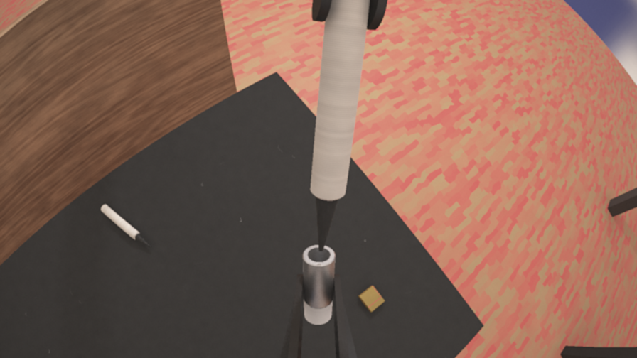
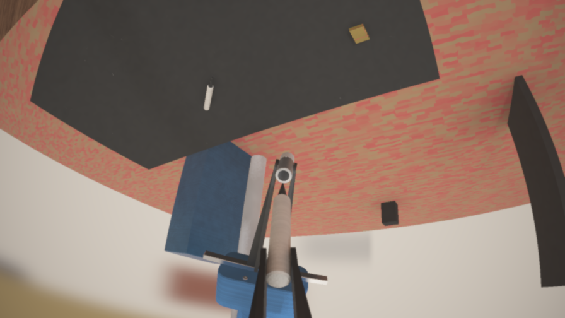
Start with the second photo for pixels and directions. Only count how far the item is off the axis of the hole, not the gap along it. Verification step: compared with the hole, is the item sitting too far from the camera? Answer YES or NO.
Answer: YES
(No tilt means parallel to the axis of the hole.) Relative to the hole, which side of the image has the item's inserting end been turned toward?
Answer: Left
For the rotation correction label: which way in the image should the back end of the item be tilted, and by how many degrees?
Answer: Left, 4°
